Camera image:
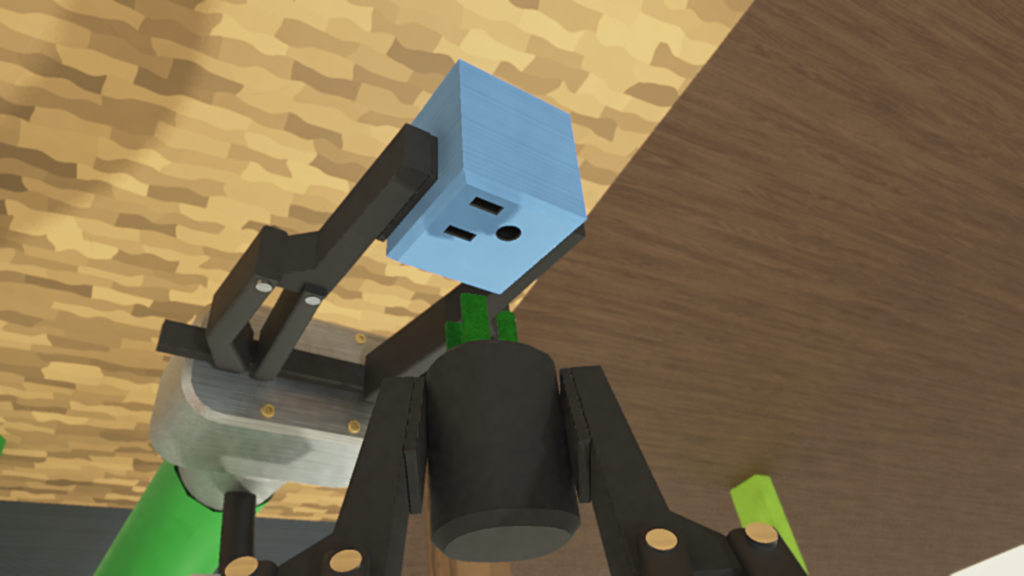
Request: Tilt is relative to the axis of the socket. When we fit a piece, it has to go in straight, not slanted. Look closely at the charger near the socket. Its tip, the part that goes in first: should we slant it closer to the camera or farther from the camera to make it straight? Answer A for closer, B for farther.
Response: A

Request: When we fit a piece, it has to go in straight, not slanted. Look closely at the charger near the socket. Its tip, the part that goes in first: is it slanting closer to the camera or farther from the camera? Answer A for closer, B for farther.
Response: B

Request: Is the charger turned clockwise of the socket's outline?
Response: No.

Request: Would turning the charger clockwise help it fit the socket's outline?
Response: Yes.

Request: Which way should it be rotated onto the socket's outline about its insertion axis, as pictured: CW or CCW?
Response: CW

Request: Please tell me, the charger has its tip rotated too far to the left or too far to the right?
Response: Too far to the left.

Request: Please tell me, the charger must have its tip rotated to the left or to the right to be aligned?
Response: To the right.

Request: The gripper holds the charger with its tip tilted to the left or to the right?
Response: The tip is tilted to the left.

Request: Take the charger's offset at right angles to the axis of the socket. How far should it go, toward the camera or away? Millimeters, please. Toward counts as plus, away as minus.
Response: +11 mm

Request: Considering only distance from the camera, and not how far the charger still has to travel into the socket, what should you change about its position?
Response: Move it closer to the camera

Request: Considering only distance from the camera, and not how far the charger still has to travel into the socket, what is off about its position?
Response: It is too far from the camera

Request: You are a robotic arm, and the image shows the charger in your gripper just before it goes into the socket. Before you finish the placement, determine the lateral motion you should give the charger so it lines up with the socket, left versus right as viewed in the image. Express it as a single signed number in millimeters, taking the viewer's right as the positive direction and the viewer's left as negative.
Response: +3 mm

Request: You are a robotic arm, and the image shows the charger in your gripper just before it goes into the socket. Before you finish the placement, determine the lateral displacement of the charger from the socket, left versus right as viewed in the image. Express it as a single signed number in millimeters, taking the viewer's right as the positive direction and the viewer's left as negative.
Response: -3 mm
